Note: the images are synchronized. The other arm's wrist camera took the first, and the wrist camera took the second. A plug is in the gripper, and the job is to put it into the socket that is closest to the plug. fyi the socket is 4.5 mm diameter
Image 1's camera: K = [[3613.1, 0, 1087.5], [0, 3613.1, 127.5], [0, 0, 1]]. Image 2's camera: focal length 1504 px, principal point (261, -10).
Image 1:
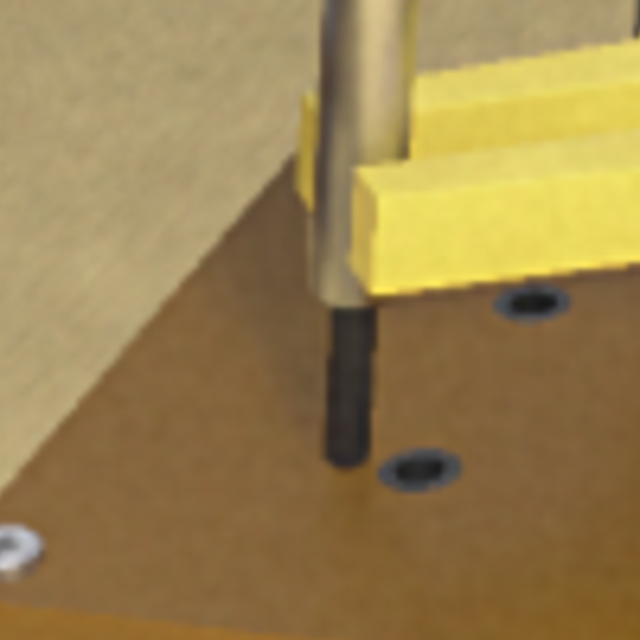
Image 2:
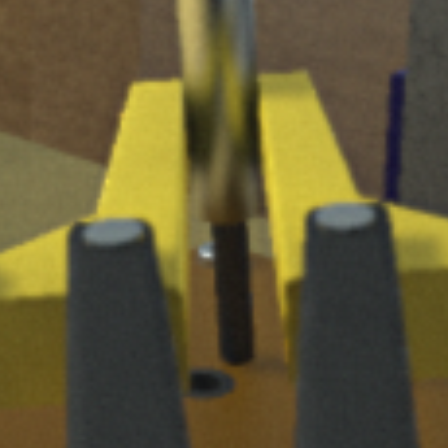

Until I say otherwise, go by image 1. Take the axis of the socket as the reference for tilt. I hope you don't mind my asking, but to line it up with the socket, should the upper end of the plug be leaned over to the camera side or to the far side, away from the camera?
Far side
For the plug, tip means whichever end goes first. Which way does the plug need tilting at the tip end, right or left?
Right
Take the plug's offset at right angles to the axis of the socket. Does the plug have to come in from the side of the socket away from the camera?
Yes
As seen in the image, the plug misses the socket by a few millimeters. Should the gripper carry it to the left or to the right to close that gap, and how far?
To the right, 6.2 mm
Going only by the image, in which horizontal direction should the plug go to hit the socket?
Rightward
